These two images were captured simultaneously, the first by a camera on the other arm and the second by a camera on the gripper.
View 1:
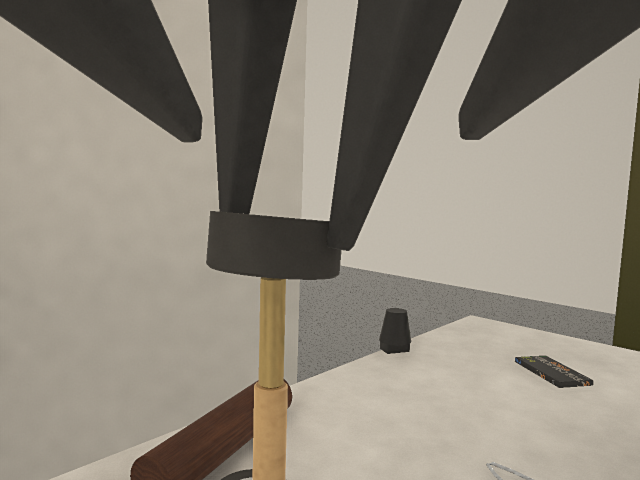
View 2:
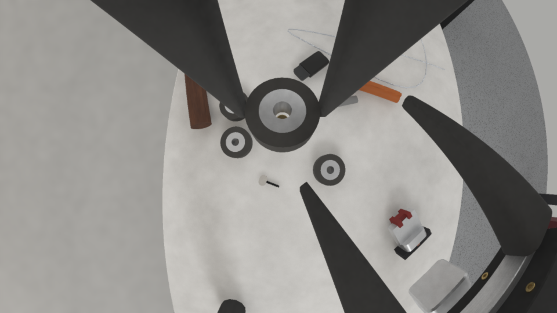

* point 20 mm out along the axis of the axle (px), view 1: (274, 210)
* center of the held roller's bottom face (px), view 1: (273, 270)
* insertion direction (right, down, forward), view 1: [-0.03, 0.99, 0.11]
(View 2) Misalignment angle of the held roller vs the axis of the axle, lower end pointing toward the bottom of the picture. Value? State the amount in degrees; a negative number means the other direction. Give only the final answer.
5
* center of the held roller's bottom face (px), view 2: (282, 119)
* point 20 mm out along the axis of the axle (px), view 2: (282, 111)
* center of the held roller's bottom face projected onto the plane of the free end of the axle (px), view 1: (273, 276)
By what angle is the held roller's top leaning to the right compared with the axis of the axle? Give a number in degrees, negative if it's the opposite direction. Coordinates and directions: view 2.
0
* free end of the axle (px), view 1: (273, 276)
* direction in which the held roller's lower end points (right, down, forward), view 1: [-0.09, 1.00, 0.04]
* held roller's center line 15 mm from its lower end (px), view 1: (277, 220)
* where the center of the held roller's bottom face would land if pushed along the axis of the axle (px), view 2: (282, 120)
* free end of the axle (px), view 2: (282, 120)
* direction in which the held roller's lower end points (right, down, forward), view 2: [0.02, 0.14, 0.99]
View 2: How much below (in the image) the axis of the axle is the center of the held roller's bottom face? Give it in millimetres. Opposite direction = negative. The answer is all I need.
0
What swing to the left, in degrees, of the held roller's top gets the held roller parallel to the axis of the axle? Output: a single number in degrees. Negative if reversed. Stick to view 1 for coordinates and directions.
4
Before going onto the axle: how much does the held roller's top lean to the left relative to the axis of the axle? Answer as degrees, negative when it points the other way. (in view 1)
-4
